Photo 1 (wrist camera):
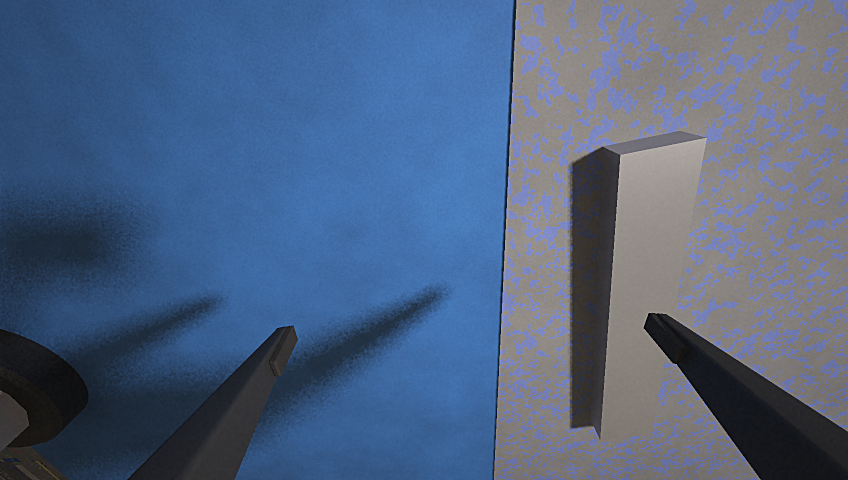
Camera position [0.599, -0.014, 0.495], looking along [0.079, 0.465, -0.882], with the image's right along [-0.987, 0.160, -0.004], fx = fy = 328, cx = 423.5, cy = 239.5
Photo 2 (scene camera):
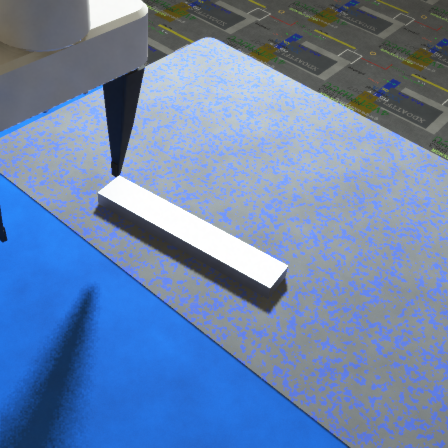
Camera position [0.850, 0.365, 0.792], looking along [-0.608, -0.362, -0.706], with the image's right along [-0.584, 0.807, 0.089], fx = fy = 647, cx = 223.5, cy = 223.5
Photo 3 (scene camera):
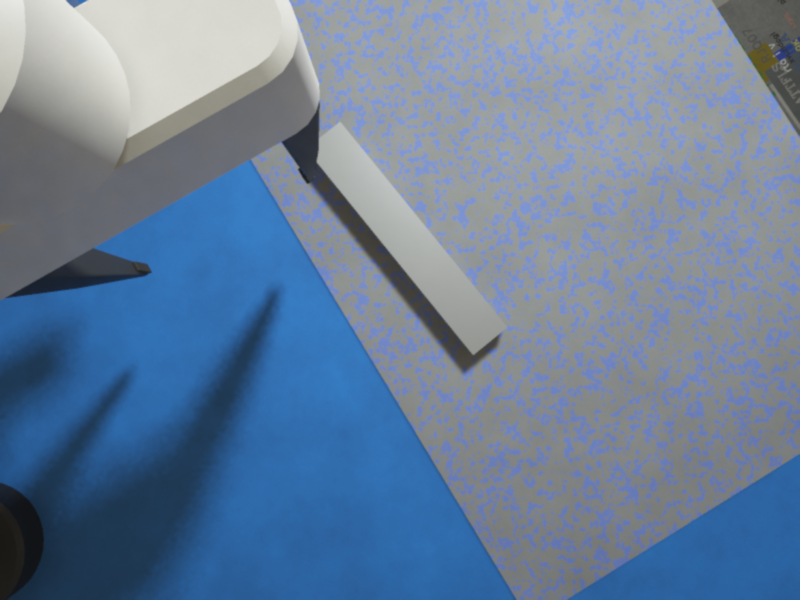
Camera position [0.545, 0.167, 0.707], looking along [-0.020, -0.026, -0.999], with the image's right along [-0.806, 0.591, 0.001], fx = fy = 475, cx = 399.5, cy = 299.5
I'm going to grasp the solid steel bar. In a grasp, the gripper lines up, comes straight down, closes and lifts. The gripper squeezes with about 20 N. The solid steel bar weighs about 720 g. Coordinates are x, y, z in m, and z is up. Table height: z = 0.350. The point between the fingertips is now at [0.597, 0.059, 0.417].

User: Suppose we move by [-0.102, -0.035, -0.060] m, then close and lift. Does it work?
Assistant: No

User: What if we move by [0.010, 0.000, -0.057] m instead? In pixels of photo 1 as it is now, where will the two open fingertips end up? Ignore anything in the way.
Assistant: [316, 248] and [549, 238]

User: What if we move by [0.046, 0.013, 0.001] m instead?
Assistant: [181, 376] and [498, 365]
